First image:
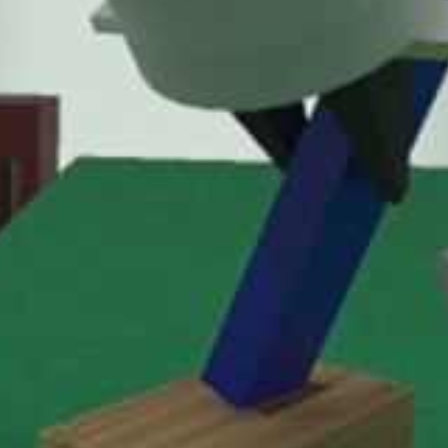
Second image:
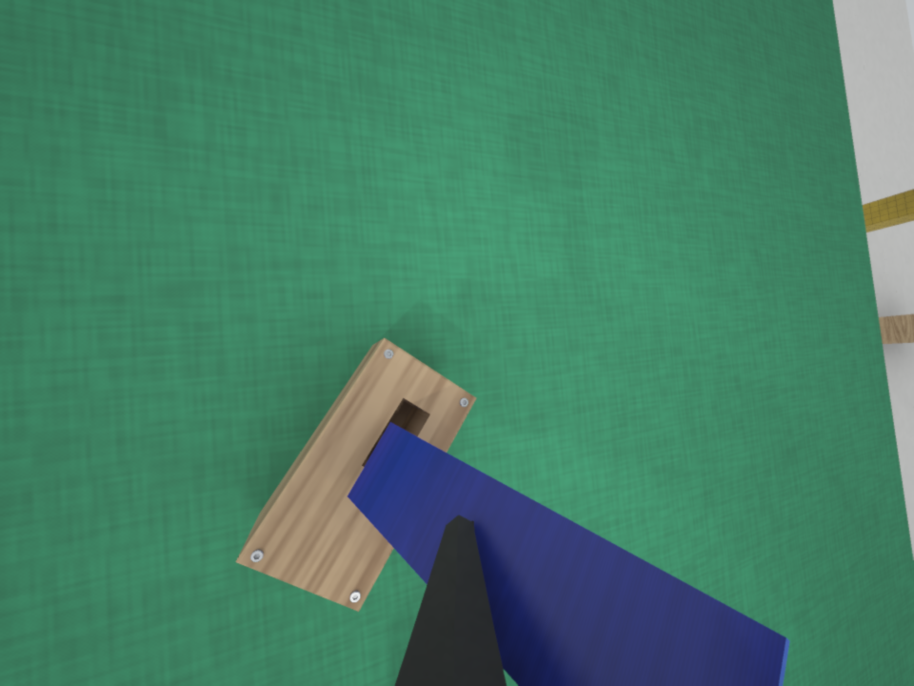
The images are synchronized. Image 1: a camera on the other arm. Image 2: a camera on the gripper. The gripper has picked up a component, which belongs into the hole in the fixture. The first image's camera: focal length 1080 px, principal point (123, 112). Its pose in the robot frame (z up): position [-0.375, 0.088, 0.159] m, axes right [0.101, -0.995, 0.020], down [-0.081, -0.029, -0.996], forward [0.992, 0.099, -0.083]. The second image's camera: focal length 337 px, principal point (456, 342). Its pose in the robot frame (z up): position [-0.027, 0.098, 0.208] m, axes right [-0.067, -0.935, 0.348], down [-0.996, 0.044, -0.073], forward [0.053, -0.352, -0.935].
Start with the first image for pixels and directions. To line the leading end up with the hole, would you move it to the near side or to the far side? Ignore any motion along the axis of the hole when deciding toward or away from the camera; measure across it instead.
Far side
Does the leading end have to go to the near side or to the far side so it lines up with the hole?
Far side
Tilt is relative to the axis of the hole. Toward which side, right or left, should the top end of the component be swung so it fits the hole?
left
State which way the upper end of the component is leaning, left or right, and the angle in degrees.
Right, 19.7 degrees
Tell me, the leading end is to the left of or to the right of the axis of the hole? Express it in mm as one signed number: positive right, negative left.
-8
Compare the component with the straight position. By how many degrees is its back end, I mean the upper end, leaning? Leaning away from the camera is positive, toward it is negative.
-9.7°
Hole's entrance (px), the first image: (279, 394)
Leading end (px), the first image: (253, 383)
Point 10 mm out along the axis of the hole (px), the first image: (280, 361)
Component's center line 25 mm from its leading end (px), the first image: (285, 309)
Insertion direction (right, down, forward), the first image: [-0.02, 1.00, 0.08]
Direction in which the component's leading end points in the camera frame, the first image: [-0.33, 0.90, 0.28]
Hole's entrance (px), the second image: (397, 438)
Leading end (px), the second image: (382, 464)
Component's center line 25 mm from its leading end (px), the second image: (413, 487)
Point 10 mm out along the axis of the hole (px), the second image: (401, 443)
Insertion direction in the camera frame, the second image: [-0.35, 0.07, 0.93]
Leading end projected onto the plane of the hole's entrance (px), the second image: (380, 460)
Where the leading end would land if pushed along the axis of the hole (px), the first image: (252, 402)
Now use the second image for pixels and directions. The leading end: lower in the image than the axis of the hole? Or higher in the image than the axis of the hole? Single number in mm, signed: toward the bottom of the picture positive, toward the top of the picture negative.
9
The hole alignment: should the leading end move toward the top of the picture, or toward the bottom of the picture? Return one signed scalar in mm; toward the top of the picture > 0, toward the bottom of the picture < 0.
9
